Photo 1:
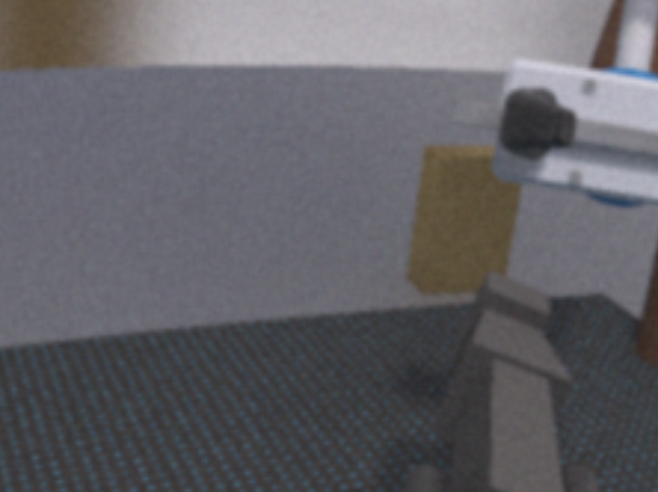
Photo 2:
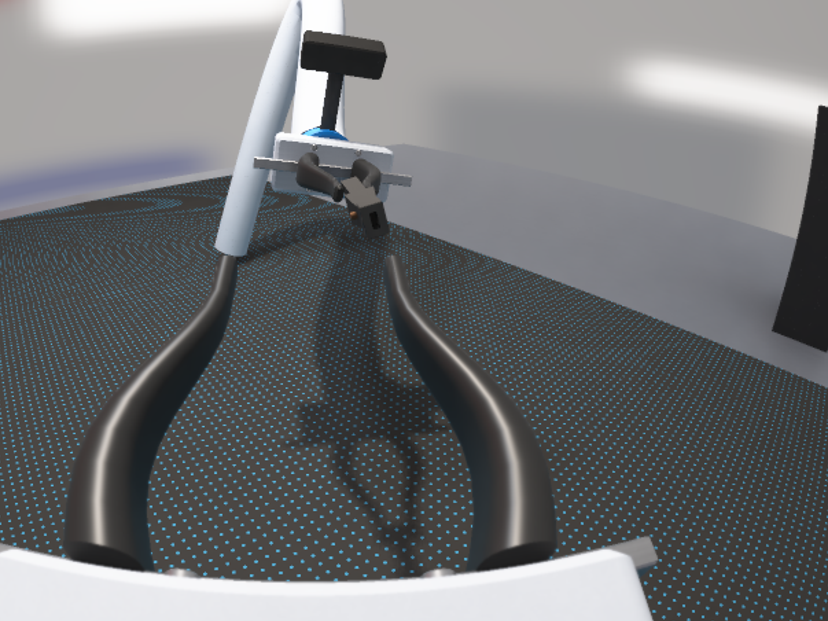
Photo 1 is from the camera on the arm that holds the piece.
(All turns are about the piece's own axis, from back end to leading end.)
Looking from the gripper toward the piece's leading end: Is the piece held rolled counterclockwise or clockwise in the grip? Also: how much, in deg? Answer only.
clockwise, 24°
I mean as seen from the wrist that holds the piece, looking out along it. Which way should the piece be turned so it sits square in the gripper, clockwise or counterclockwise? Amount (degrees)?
counterclockwise, 24°
